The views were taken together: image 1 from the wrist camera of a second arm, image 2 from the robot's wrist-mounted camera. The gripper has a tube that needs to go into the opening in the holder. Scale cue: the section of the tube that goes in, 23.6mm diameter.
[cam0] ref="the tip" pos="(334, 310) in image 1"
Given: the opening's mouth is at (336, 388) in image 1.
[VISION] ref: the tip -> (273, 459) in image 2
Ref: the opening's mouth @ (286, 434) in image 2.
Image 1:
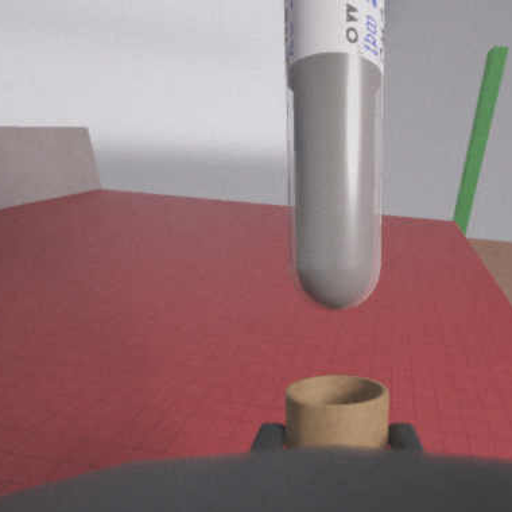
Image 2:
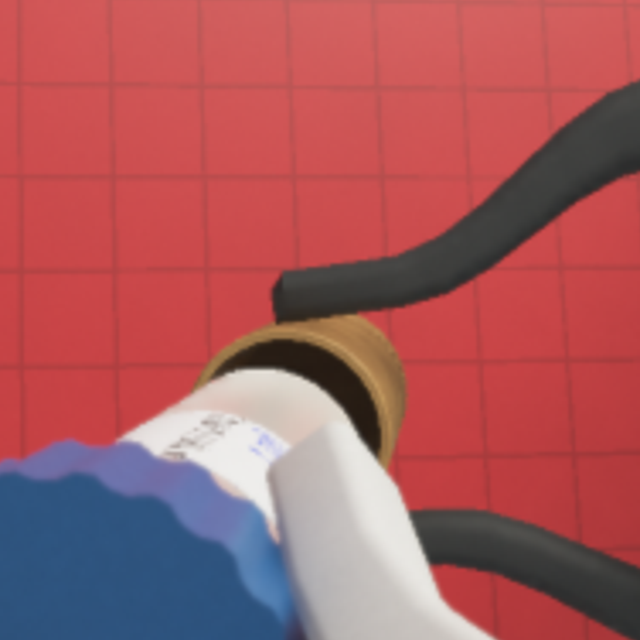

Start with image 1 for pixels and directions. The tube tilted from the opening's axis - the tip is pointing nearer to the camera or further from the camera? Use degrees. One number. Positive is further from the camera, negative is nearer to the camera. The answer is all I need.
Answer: 0
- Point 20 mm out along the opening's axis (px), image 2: (268, 454)
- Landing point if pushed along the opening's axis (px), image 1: (334, 389)
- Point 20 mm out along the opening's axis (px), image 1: (336, 315)
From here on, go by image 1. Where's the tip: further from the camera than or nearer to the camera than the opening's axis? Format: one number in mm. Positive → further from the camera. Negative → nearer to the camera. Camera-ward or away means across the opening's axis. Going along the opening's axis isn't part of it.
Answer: -0.6
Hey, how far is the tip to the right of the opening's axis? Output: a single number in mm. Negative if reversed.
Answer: -0.5
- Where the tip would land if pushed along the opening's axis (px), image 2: (291, 437)
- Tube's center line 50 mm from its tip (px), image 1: (334, 108)
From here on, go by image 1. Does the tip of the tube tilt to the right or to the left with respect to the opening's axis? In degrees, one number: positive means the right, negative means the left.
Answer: 0
